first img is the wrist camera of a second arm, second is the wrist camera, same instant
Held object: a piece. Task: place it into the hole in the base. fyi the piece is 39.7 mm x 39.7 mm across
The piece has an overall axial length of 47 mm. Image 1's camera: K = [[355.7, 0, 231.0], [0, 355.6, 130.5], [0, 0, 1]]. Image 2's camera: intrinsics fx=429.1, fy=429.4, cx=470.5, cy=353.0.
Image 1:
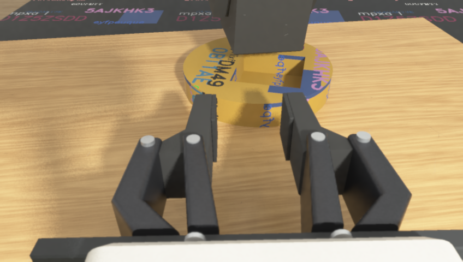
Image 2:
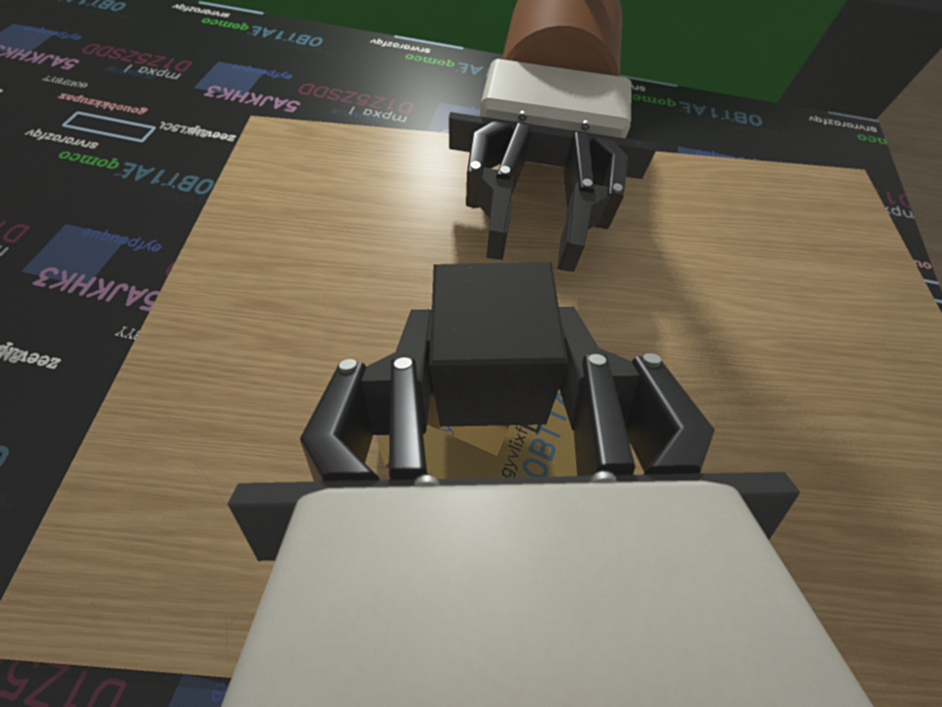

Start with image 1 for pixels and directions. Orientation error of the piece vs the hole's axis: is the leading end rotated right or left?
left

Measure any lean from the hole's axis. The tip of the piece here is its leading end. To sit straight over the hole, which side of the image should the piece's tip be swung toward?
Right

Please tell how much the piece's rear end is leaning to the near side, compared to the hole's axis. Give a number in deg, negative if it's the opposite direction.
3.3

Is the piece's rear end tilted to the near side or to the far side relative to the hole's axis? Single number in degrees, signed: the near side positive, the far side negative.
3.3

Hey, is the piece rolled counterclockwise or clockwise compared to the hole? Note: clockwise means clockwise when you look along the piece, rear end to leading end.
counterclockwise

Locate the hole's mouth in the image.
[269, 68]

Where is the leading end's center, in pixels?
[259, 37]

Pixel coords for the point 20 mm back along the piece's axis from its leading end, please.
[263, 4]

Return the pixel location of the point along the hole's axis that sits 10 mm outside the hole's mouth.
[270, 53]

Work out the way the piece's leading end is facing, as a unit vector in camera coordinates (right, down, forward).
[-0.05, 0.75, 0.66]

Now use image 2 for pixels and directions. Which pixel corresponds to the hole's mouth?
[471, 394]

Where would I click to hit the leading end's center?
[490, 380]

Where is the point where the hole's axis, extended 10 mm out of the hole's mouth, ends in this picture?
[472, 385]

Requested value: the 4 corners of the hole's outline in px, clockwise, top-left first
[449, 340], [531, 374], [497, 455], [408, 415]

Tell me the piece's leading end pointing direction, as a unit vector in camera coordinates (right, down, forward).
[0.01, 0.54, 0.84]

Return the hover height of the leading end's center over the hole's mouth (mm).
19.8 mm

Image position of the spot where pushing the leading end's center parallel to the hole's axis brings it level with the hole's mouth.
[486, 399]

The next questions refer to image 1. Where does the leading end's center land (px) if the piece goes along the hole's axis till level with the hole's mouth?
[258, 67]

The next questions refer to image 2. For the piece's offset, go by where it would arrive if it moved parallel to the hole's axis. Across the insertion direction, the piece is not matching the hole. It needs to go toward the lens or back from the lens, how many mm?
Back from the lens, 1.3 mm.
